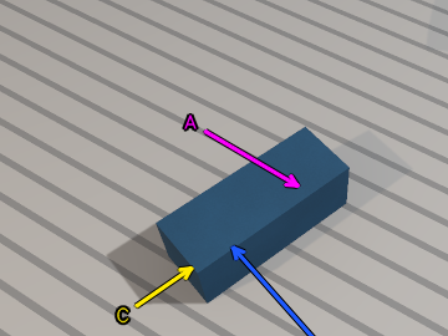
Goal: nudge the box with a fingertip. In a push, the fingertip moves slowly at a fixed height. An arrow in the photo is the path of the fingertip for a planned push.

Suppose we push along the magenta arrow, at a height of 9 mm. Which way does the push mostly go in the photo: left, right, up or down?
right

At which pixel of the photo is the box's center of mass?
[257, 212]

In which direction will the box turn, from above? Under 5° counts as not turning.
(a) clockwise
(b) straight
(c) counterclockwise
a
